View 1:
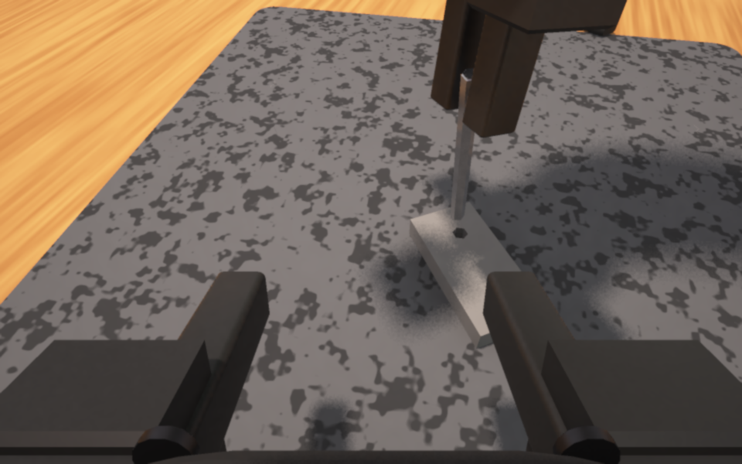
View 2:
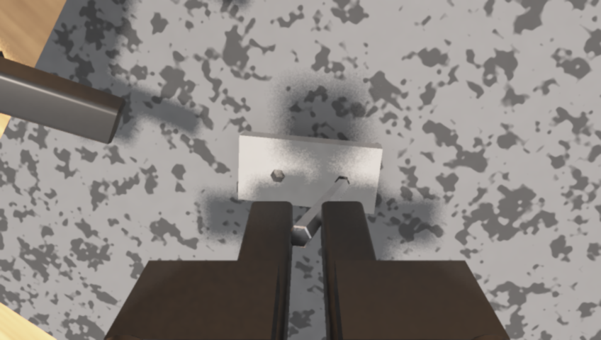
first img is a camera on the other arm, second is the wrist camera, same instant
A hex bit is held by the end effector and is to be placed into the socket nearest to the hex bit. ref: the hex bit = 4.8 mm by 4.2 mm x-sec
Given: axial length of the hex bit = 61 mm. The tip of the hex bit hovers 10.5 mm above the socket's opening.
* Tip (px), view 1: (457, 215)
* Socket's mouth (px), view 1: (460, 233)
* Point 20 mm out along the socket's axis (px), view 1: (468, 193)
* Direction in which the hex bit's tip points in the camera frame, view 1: [0.10, 0.51, 0.85]
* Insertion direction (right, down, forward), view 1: [0.00, 0.66, 0.75]
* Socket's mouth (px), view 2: (342, 182)
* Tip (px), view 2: (342, 185)
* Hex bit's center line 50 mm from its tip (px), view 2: (311, 222)
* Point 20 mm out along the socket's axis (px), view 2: (341, 202)
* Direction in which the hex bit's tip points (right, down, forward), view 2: [0.23, -0.12, 0.97]
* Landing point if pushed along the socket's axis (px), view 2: (343, 175)
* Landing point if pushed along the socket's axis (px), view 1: (453, 235)
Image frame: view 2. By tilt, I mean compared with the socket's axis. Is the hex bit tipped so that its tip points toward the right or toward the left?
Its tip points toward the right.
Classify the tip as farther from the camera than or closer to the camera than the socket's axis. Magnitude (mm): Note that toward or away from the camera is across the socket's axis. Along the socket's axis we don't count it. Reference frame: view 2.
Closer, 3 mm
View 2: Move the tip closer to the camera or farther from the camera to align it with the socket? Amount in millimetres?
Farther, 3 mm
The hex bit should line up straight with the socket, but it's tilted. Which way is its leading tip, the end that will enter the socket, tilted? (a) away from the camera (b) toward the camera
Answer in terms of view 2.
a
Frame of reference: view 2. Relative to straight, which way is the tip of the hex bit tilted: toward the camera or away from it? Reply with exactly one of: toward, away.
away
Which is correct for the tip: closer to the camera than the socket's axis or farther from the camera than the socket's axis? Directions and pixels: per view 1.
Closer
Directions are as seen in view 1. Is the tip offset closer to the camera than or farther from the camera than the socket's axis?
Closer
